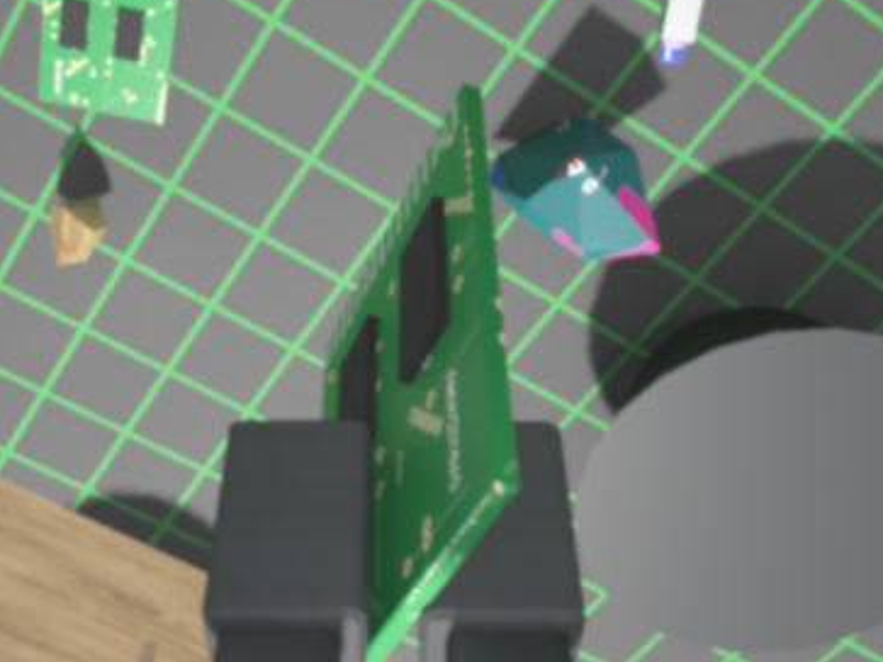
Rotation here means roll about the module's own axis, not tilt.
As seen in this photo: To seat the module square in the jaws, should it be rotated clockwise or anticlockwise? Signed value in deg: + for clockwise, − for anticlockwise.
-22

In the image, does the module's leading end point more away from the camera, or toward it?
Away
